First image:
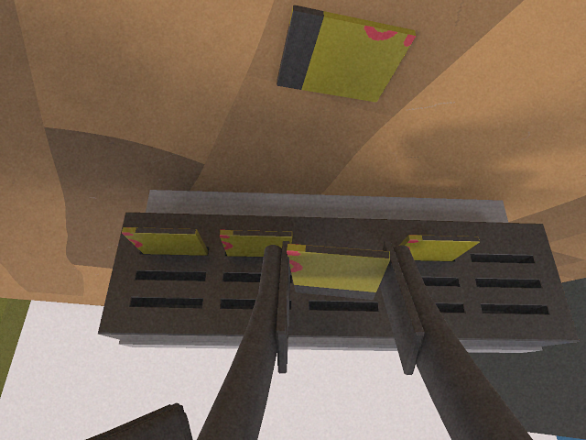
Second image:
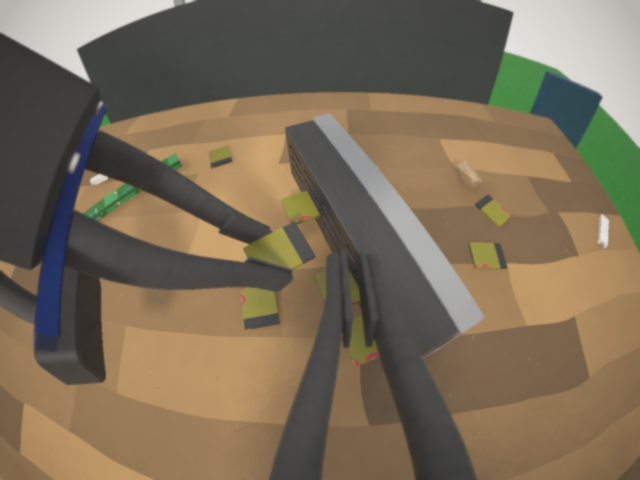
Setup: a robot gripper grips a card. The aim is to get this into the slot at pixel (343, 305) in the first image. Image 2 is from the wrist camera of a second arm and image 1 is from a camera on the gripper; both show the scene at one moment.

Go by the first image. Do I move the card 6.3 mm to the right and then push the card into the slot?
No. Tilt the card's back end 7 degrees to the right and 5 degrees toward the bottom of the picture, pivoting on its leading end. Roll it 6 degrees anticlockwise, as seen from its back end. Then make that move, and guide it straight in.

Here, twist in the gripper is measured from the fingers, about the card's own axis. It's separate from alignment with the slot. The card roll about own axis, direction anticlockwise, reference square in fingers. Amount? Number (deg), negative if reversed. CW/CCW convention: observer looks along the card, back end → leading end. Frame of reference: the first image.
-6
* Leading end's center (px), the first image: (333, 293)
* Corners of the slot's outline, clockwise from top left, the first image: (309, 300), (378, 302), (378, 310), (309, 309)
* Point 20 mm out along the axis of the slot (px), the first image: (355, 293)
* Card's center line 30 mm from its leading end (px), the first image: (337, 254)
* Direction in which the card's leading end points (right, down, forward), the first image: [0.07, 0.49, 0.87]
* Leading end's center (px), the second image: (304, 238)
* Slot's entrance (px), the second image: (331, 218)
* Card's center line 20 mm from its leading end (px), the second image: (271, 256)
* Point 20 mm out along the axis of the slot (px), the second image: (297, 230)
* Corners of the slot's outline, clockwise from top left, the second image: (322, 201), (341, 234), (340, 237), (322, 205)
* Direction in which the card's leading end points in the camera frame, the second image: [0.87, -0.46, 0.18]
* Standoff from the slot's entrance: 18.2 mm
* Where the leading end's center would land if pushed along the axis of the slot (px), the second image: (336, 227)
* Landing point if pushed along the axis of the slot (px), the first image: (326, 304)
